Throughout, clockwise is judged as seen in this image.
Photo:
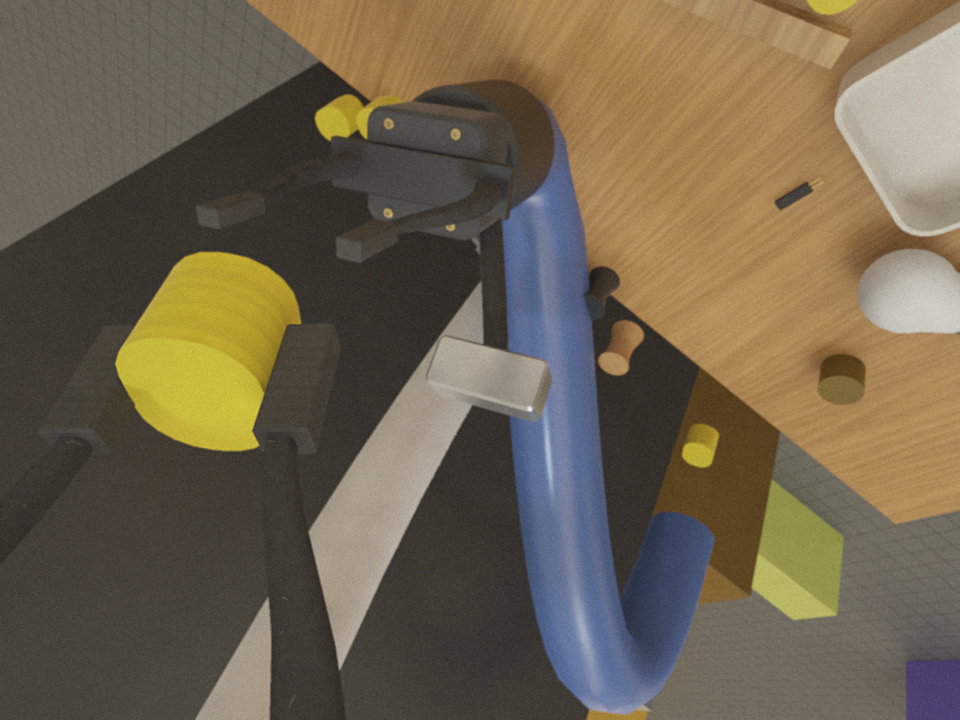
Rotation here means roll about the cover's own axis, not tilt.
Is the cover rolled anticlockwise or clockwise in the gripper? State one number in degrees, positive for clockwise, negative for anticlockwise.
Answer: +7.1

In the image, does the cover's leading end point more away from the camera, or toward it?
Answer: away
